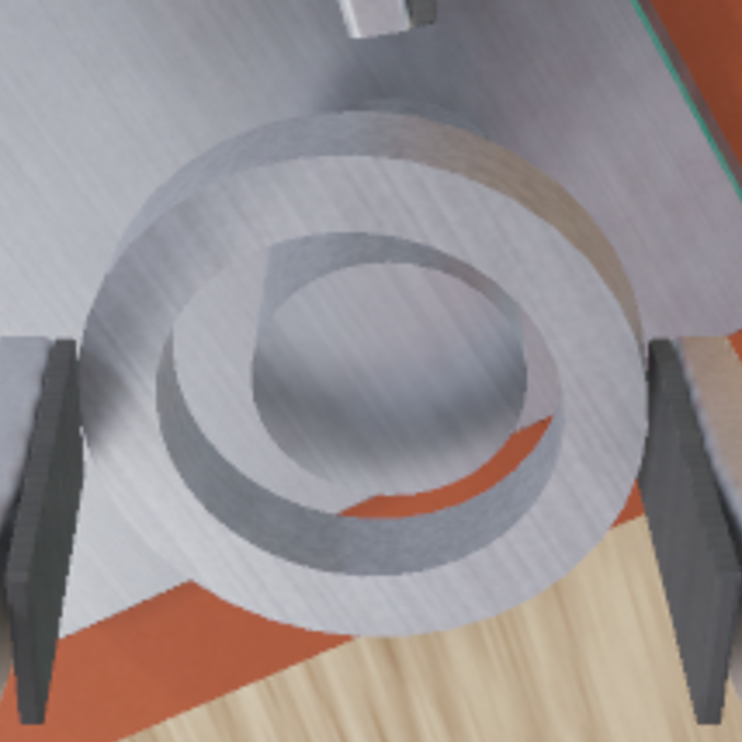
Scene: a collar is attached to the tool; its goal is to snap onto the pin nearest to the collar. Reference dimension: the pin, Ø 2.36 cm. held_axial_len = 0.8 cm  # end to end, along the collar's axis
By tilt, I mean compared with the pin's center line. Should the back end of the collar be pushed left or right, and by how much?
Right, 3°
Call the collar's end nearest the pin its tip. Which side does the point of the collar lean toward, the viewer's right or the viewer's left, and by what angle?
The viewer's right, 3°
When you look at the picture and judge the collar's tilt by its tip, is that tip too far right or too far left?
The tip is too far right.
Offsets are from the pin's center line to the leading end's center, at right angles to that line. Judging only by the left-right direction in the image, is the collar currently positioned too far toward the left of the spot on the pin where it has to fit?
Yes
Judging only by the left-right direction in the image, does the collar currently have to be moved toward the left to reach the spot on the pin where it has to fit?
No
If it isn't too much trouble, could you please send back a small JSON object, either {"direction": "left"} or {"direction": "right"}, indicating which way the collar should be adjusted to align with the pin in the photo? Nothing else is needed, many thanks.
{"direction": "right"}
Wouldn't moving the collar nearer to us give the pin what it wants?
No
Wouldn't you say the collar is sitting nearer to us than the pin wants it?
Yes
